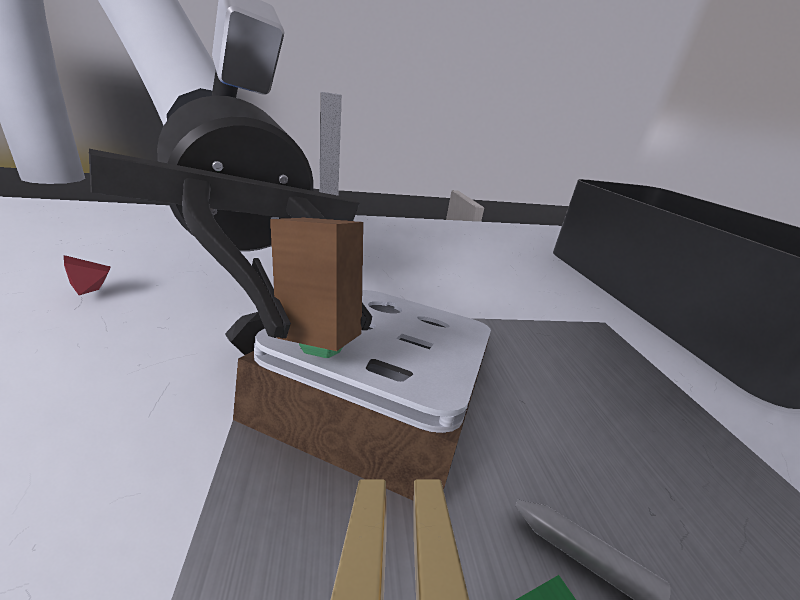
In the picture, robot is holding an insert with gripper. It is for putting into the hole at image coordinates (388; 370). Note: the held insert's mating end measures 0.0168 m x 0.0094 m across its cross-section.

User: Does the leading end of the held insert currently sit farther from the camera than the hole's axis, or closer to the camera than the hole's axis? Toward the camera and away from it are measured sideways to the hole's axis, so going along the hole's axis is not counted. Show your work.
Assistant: Tip at [320, 352], hole at [388, 370]
Gap along the axis ≈ 4.2 mm
Pushed straight in, it lands at [319, 362]
Its miss has a component of 3.0 px closer to the camera
Scale that way ≈ 1.2 px/mm
Offset = 3.0 / 1.2 = 2.5 mm
So: Closer
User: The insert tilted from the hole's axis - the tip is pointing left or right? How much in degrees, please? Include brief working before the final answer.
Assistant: Tip at [320, 352]
30 mm back along its center line: [319, 274]
If it were straight, that would be at [332, 276]
The difference has a component of 13.2 px left
At about 2.84 px/mm, that's 13.2 / 2.84 = 4.6 mm
Its tail end leans asin(4.6 / 30) = 9° that way, so its tip points right
So: Right, 9°
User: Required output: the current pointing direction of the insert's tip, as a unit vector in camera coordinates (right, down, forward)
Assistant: [-0.04, 0.96, 0.27]
